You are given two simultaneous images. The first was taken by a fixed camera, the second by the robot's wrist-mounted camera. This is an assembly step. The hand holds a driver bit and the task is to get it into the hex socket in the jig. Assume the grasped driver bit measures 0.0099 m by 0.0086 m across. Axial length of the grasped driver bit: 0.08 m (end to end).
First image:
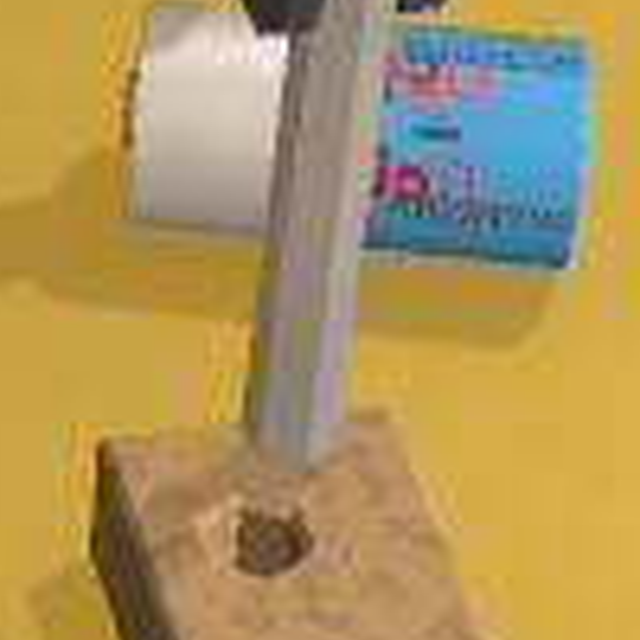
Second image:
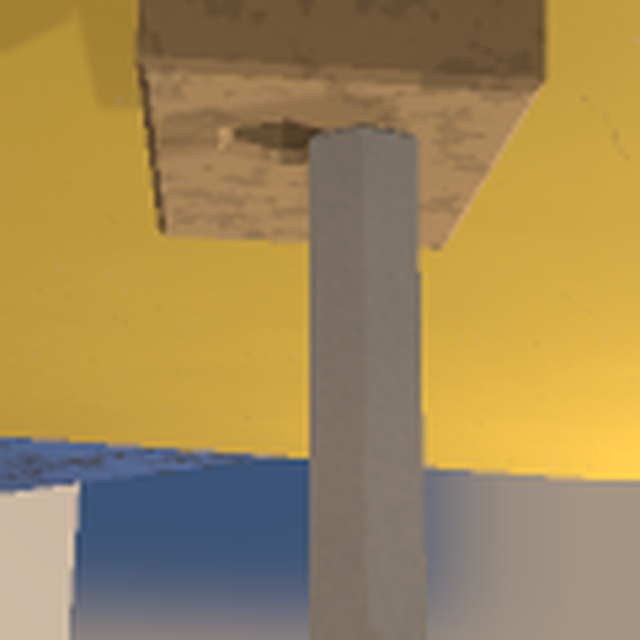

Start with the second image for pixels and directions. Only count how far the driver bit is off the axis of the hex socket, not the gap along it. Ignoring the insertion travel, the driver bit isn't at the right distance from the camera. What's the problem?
It's too close to the camera.
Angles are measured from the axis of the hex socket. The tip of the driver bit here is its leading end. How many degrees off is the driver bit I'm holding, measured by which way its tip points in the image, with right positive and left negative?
-2°
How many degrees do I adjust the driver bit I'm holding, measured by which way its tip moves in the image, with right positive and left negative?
2°
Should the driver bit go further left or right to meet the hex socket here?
left
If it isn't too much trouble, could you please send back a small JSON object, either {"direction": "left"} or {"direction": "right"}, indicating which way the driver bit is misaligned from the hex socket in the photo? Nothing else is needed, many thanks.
{"direction": "right"}
